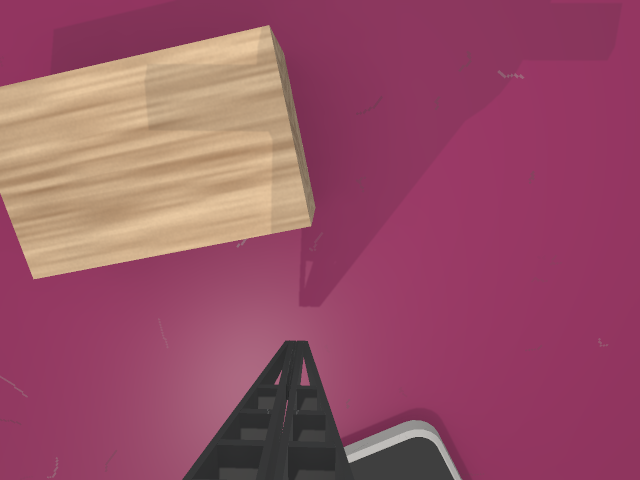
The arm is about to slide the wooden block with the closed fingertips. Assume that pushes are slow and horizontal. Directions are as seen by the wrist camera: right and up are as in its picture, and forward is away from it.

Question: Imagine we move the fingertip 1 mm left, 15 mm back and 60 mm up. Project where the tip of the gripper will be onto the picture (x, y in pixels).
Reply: (288, 154)

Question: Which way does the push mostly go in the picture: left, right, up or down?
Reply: up

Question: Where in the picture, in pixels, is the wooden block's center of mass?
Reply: (165, 159)

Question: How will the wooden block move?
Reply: It slides, and turns counterclockwise by about 25° (seen from above).
